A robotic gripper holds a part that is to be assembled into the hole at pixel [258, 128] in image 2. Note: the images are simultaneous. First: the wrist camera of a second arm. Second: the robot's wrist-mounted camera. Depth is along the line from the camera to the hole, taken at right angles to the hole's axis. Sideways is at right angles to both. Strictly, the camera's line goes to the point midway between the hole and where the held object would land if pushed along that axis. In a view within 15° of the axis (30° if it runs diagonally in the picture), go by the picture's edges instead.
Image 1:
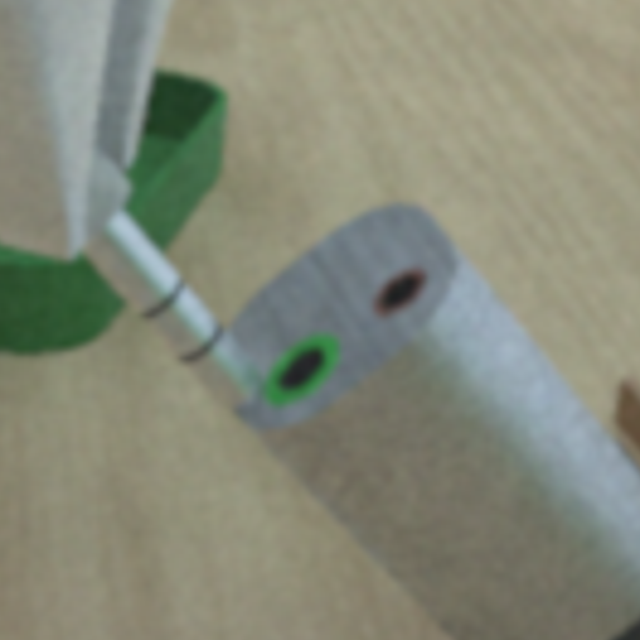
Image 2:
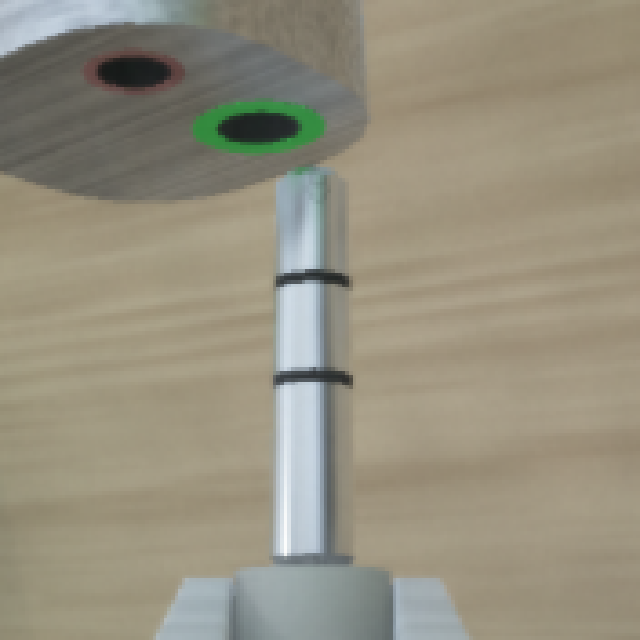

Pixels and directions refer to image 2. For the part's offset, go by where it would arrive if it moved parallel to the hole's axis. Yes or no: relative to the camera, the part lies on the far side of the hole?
Yes
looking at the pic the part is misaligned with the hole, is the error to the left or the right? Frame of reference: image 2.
to the right
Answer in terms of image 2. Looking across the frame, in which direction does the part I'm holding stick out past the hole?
To the right.
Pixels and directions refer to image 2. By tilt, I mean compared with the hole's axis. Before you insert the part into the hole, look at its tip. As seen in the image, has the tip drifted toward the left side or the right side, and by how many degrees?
The right side, 2.4 degrees
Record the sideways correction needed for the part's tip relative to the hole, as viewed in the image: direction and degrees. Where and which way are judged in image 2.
Left, 2.4°
